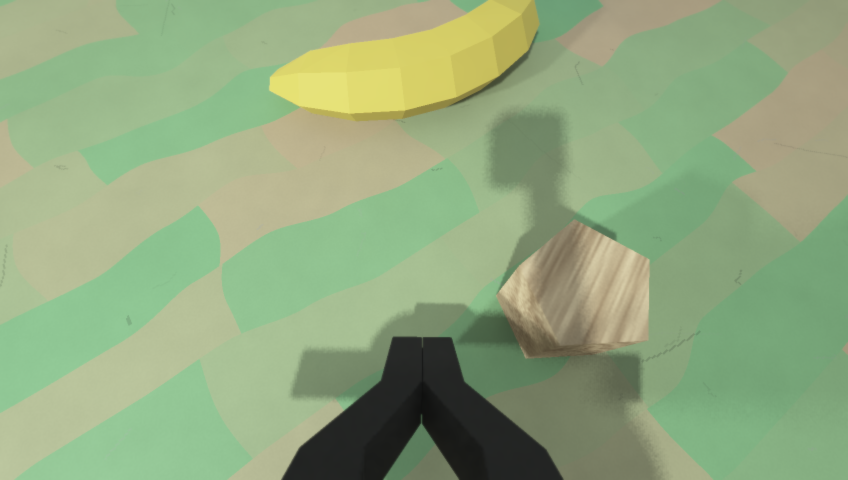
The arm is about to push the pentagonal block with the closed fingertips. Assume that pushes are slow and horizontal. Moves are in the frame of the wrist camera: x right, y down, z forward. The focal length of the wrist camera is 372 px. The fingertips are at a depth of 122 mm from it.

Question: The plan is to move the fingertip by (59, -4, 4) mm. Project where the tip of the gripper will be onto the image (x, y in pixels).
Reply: (597, 342)

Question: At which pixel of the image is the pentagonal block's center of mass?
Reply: (567, 298)

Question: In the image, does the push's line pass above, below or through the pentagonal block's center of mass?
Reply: Below it

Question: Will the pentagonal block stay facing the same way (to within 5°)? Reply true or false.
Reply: false
